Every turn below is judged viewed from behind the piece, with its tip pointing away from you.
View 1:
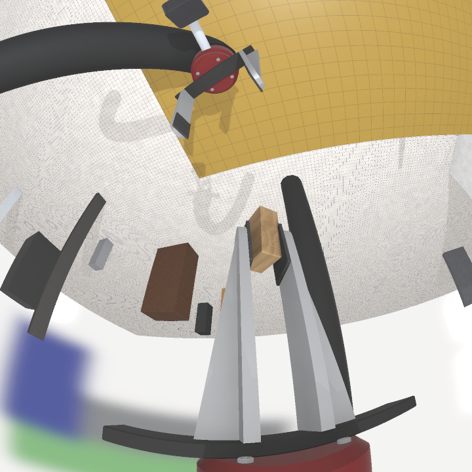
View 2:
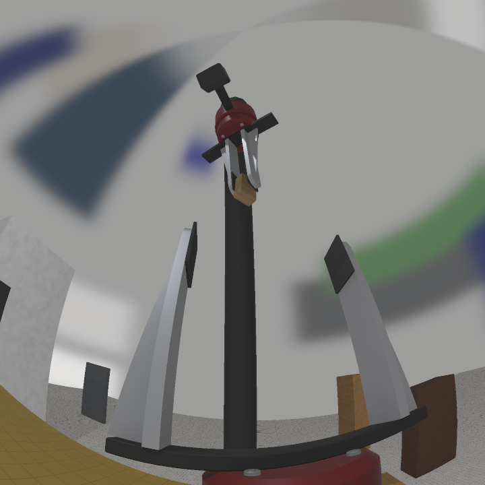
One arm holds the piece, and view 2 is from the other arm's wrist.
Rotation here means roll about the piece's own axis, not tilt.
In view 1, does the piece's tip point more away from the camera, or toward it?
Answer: Away
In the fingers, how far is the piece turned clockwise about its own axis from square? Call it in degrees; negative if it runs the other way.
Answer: +18
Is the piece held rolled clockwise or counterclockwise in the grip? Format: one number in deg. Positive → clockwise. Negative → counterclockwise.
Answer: +18
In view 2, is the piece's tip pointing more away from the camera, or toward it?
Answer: Toward
